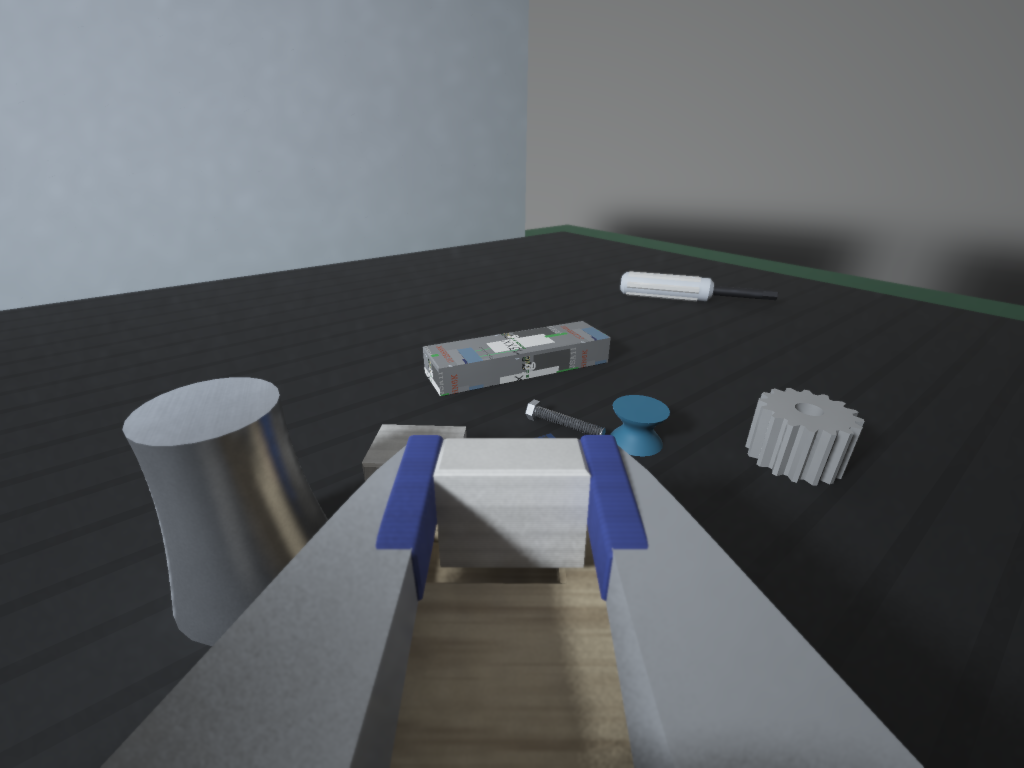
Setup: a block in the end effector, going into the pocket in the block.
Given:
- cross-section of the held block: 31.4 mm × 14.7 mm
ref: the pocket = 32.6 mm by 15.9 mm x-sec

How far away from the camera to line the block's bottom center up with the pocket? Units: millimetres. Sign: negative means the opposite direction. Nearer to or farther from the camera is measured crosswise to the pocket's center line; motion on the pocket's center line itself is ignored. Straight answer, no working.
-0.2

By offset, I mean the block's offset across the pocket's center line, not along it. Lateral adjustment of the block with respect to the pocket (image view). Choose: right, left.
Left

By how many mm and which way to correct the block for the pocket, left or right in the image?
5.6 mm left

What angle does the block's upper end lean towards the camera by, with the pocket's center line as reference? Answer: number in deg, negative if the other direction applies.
-5

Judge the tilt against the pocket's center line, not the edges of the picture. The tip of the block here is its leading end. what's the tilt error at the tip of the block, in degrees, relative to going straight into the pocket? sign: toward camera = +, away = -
+5°

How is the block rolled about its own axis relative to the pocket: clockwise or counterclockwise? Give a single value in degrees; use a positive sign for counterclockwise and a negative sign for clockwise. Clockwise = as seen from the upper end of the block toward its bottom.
0

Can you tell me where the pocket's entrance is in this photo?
(488, 550)

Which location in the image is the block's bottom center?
(511, 547)

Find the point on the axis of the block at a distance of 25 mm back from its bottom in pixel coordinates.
(512, 454)

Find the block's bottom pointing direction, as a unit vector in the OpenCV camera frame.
[0.00, 0.93, 0.38]

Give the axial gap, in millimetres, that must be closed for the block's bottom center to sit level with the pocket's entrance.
0.8 mm

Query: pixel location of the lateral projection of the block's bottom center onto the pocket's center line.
(488, 548)

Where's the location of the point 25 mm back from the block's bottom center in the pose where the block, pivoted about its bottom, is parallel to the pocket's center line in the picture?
(512, 460)
